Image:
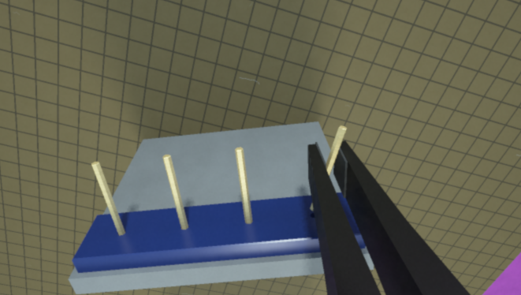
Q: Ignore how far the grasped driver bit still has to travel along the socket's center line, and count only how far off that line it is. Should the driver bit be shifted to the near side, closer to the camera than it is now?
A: Yes

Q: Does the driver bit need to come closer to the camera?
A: Yes.

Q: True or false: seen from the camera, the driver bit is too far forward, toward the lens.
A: False

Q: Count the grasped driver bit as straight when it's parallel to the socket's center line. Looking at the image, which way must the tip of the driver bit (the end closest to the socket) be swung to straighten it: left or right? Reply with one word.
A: right
